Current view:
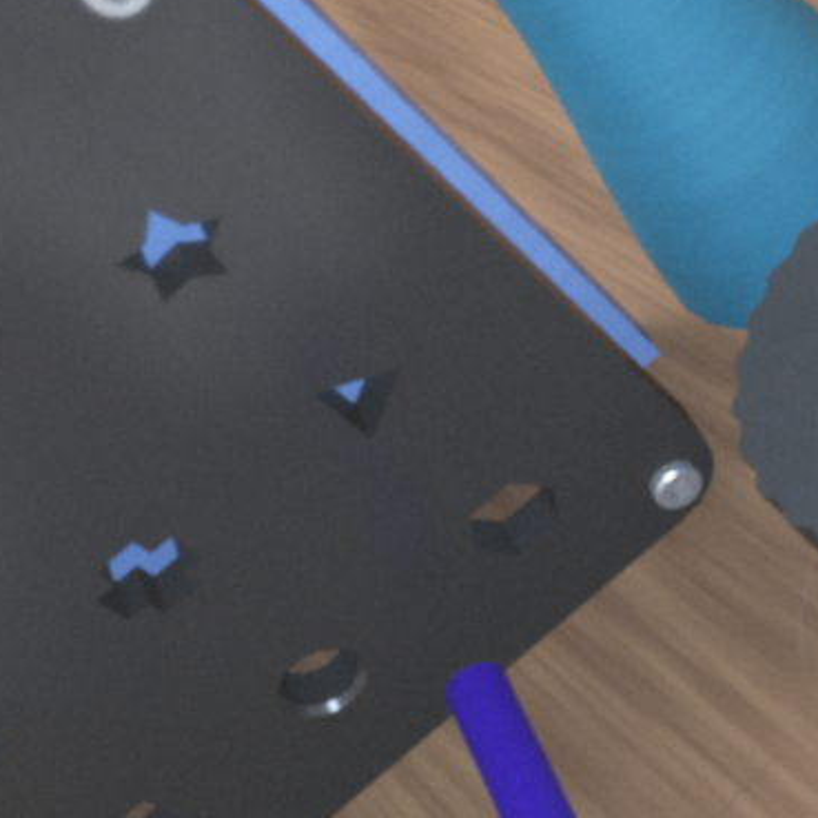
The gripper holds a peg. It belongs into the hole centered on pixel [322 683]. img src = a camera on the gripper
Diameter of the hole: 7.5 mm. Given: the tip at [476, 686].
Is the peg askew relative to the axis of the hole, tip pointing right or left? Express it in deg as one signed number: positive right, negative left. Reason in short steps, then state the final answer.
Tip at [476, 686]
10 mm back along its center line: [510, 758]
If it were straight, that would be at [509, 758]
The difference has a component of 0.1 px right
At about 10.86 px/mm, that's 0.1 / 10.86 = 0.0 mm
Its back end leans asin(0.0 / 10) = 0° that way
=> 0
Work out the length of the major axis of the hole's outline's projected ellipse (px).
79 px
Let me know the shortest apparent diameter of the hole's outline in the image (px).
51 px
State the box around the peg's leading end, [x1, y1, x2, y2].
[445, 662, 506, 710]
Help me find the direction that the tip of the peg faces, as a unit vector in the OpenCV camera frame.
[-0.47, -0.54, 0.69]
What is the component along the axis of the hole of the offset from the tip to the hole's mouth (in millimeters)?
8.3 mm
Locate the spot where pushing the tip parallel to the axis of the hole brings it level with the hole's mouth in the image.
[449, 630]
